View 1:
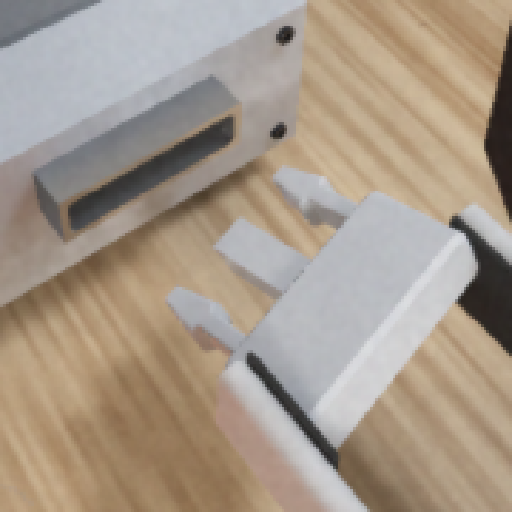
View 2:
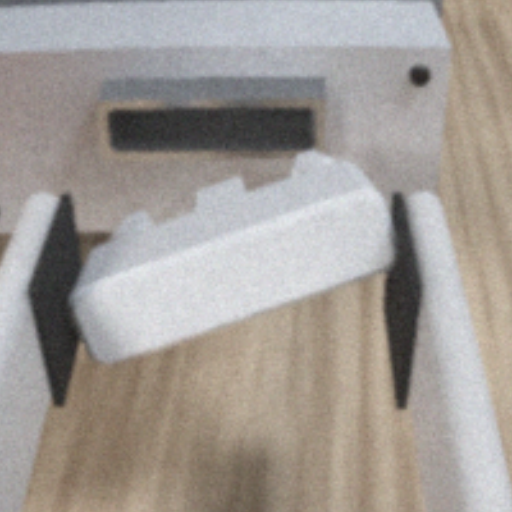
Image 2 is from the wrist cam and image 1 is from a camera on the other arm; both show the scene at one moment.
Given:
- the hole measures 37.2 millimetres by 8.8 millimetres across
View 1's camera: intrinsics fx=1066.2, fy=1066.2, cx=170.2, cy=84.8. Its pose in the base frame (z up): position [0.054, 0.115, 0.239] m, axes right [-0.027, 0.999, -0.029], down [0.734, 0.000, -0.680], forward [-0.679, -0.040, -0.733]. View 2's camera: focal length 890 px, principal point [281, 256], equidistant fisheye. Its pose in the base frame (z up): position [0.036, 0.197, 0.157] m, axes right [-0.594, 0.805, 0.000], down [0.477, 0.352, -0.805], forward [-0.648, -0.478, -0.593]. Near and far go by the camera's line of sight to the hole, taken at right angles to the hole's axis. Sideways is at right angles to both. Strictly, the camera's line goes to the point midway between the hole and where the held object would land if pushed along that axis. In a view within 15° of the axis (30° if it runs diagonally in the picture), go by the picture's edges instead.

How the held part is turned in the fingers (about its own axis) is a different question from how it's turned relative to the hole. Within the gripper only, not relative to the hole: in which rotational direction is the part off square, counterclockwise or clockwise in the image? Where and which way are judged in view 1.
Counterclockwise
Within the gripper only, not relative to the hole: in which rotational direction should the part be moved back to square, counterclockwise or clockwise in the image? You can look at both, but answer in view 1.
Clockwise
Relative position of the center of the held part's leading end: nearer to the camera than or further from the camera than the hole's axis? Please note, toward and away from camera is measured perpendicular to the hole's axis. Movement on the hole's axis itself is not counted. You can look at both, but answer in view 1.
Further
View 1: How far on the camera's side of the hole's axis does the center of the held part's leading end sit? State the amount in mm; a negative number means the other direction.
-4.4
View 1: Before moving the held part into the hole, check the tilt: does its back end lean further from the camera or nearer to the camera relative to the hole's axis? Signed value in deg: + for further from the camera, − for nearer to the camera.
-17
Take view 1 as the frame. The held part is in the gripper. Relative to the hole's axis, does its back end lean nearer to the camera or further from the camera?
Nearer
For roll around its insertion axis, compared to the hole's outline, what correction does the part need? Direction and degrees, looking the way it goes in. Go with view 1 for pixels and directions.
Clockwise 18°
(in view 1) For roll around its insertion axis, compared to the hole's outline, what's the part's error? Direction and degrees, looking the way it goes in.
Counterclockwise 18°
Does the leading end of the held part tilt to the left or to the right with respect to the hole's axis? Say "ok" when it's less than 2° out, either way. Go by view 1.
Left
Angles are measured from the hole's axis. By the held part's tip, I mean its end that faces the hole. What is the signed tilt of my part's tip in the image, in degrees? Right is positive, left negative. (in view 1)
-11°
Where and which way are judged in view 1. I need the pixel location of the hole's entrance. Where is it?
[154, 172]
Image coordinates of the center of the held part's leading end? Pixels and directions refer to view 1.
[234, 243]
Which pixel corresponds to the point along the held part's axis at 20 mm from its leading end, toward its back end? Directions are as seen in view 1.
[311, 292]
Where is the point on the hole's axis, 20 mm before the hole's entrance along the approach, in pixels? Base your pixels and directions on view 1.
[219, 244]
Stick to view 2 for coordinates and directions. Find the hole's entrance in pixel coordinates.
[211, 129]
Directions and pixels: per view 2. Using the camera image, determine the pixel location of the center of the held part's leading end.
[227, 205]
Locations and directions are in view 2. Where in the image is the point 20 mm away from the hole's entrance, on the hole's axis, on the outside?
[202, 189]
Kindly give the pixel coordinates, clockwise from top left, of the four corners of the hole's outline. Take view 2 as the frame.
[105, 109], [316, 107], [315, 151], [110, 152]
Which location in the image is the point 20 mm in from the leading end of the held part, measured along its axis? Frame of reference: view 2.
[229, 239]
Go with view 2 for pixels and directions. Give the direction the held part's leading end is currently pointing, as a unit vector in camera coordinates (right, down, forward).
[-0.08, -0.29, 0.95]
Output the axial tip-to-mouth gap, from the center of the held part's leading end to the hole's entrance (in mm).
19.6 mm
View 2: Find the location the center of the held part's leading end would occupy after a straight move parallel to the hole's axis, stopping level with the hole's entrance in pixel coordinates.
[232, 145]
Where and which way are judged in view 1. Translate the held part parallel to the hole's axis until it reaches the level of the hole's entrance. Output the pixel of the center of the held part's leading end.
[171, 173]
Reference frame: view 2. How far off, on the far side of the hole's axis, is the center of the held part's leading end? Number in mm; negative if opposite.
+2.7
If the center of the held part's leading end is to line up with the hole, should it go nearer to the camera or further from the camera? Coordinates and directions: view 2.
Nearer
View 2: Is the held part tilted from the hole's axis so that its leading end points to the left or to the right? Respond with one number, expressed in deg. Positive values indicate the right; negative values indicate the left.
-2
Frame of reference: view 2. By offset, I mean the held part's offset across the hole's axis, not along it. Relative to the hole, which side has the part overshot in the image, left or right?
Right
